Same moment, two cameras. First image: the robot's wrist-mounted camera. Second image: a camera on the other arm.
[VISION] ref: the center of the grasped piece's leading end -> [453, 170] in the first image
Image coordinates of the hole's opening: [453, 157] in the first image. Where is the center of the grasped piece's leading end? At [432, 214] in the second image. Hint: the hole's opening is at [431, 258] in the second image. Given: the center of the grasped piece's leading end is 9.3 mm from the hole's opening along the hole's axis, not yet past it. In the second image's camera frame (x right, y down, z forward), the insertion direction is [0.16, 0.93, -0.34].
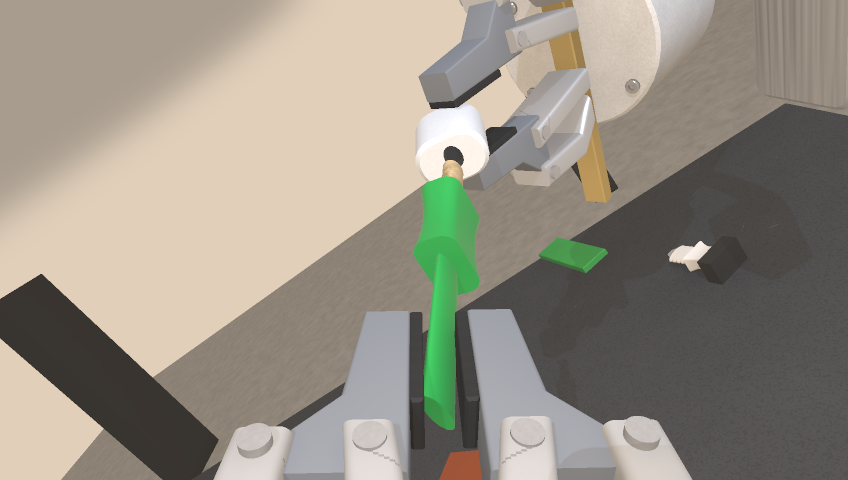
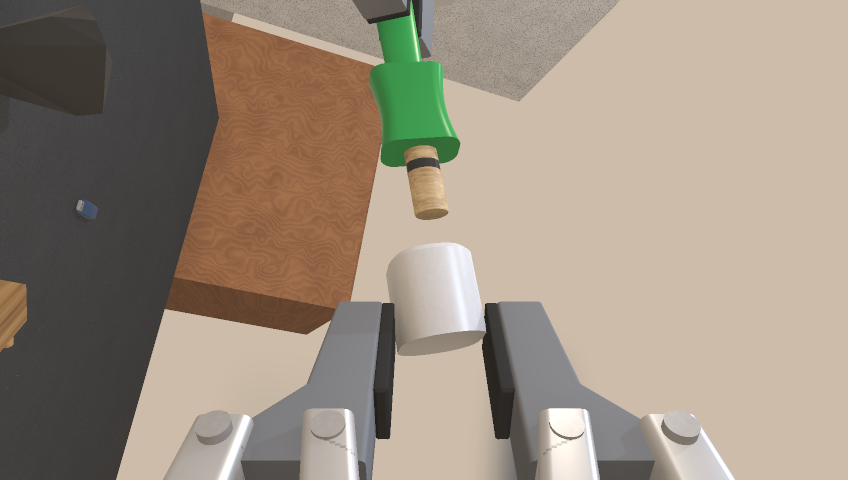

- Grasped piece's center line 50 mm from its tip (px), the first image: [444, 315]
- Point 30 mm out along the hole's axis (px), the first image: [459, 223]
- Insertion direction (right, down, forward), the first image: [0.00, -0.64, 0.77]
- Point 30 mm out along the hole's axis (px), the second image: [408, 129]
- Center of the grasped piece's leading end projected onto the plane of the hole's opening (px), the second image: [439, 256]
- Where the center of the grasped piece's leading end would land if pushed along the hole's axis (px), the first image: [451, 151]

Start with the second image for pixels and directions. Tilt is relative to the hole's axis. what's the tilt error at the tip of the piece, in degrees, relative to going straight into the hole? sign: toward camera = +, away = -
+5°

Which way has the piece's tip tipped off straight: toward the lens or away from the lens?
Toward the lens, by 5°.

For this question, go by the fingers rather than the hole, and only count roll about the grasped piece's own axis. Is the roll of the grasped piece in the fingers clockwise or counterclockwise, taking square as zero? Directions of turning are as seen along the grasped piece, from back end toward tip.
Counterclockwise

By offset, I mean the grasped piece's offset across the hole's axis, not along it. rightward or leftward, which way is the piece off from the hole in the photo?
rightward

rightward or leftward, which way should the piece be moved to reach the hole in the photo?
leftward

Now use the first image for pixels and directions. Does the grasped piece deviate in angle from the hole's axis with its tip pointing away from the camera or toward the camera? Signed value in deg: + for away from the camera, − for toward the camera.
-1

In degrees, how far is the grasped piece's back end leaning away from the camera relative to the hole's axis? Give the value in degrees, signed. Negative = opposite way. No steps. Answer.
1
